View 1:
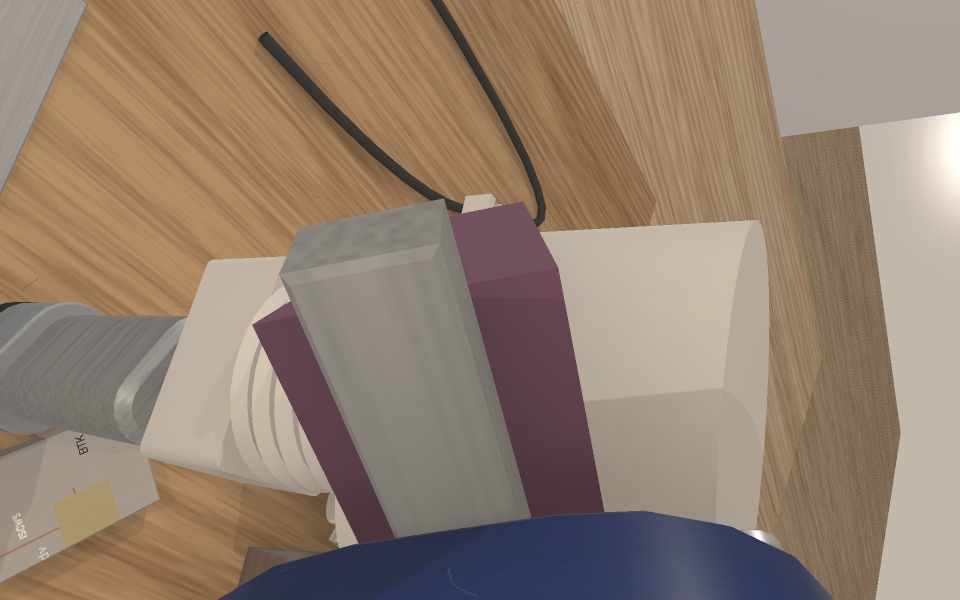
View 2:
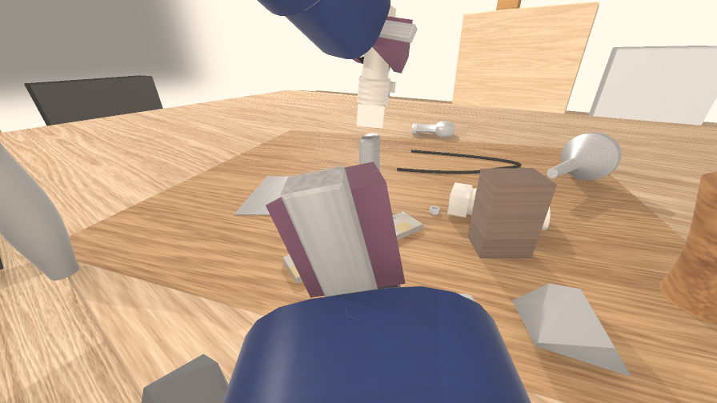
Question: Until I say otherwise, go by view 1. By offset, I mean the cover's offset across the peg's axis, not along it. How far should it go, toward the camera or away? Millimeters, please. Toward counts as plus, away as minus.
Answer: +1.4 mm
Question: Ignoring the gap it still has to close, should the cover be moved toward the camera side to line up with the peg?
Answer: Yes
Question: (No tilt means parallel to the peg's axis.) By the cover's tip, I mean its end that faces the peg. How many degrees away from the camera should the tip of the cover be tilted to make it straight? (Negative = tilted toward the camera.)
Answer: 6°
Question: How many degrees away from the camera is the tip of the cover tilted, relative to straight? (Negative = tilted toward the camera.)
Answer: -6°
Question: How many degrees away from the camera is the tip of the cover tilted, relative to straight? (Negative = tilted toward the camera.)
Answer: -6°
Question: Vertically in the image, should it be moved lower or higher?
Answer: Lower
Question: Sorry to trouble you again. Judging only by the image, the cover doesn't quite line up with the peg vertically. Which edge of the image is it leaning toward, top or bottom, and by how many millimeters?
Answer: Top, 2.1 mm
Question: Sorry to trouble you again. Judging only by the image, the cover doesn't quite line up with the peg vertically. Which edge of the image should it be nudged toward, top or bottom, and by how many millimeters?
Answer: Bottom, 2.1 mm
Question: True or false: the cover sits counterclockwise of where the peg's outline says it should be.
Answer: True.
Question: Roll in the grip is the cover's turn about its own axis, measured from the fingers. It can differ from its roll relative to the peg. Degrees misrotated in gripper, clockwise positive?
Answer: -31°
